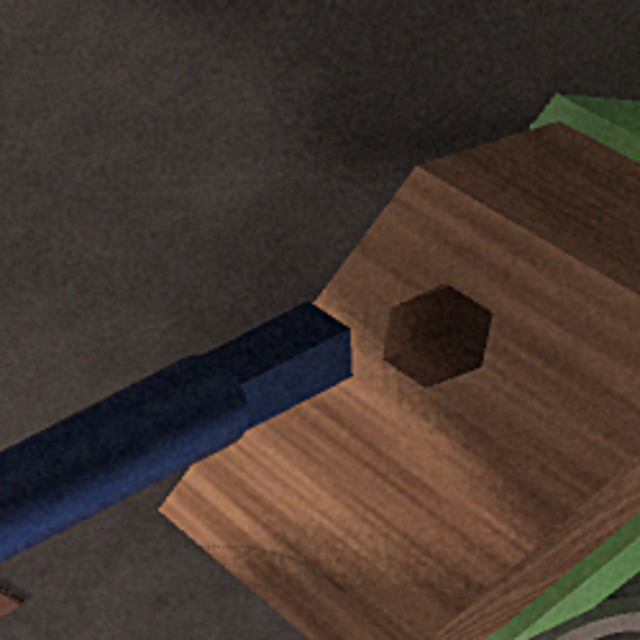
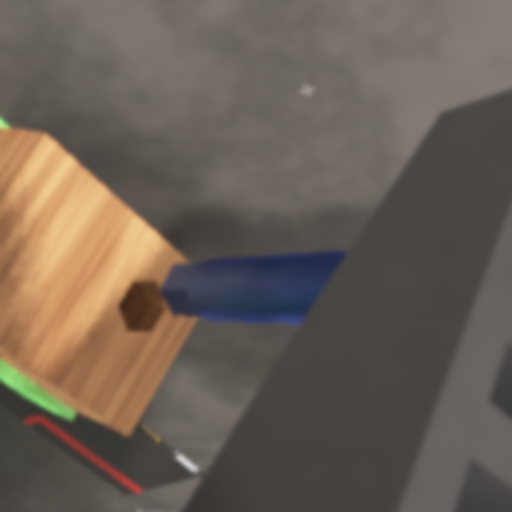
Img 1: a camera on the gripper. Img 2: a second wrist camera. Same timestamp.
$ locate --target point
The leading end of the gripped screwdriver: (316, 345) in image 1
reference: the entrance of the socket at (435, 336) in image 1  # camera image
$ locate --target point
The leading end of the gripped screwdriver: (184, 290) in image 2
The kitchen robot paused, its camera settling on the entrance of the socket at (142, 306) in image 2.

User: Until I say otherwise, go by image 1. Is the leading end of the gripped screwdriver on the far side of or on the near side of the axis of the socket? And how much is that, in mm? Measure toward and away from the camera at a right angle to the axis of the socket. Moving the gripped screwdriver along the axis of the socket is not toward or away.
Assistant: 2.8 mm to the far side

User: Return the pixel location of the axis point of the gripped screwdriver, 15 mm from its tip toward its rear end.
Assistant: (151, 430)

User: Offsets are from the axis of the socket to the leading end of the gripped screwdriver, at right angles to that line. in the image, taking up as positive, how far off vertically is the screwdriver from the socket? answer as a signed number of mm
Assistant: +2.6 mm

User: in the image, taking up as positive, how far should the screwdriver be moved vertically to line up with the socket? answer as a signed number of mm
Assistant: -2.6 mm

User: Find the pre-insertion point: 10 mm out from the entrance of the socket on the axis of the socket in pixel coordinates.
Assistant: (347, 369)

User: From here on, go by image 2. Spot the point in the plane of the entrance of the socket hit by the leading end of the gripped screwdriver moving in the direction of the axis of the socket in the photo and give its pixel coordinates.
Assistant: (151, 280)

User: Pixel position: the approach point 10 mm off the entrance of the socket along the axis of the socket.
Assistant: (183, 319)

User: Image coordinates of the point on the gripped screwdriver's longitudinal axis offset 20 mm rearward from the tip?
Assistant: (251, 289)

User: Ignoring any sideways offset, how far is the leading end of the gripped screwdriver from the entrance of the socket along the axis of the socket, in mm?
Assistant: 8.1 mm

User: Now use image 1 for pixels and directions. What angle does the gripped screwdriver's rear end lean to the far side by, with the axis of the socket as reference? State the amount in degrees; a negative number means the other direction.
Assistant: 14

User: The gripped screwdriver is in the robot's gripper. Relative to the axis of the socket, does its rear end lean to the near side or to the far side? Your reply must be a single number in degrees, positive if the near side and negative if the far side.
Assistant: -14

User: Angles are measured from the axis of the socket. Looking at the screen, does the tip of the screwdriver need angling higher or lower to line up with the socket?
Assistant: Lower

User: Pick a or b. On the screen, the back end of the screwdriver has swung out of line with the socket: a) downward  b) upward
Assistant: a

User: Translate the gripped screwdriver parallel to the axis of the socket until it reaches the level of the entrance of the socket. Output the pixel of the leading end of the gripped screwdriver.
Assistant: (386, 319)
